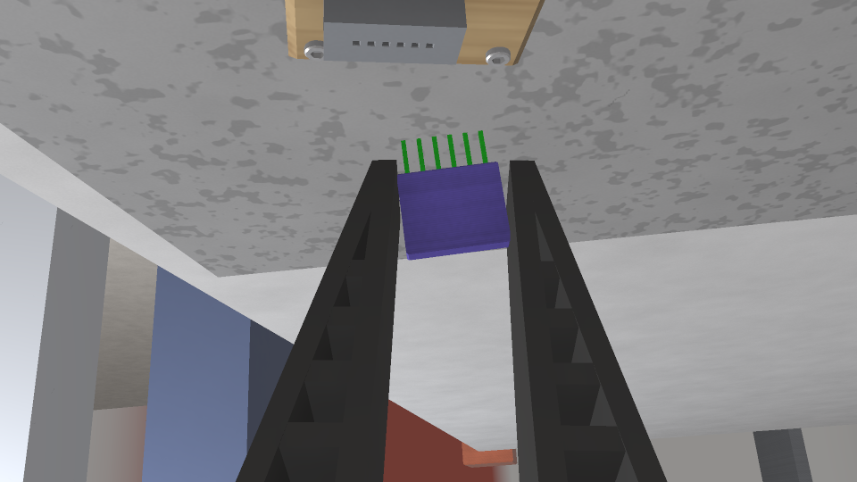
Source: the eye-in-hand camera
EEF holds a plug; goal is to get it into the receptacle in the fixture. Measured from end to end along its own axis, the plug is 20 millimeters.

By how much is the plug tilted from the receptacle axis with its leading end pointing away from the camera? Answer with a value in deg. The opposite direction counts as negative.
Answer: -1

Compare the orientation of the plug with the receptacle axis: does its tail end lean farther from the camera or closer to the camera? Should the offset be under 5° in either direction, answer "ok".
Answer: ok

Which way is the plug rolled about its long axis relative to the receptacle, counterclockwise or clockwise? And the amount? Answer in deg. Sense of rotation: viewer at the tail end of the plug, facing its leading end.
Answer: counterclockwise, 9°

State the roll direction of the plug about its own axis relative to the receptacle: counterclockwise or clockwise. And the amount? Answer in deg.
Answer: counterclockwise, 9°

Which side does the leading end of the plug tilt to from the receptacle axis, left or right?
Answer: left

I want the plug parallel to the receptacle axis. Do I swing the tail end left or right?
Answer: left
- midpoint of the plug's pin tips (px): (441, 136)
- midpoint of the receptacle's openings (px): (393, 44)
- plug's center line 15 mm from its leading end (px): (454, 221)
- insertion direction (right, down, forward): [-0.06, -0.94, 0.35]
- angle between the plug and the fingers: 26°
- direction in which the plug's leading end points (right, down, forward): [-0.13, -0.94, 0.33]
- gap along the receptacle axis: 18.5 mm
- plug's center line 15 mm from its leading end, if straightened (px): (447, 221)
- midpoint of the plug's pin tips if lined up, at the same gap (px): (397, 140)
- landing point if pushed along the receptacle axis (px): (435, 40)
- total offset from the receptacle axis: 7.2 mm
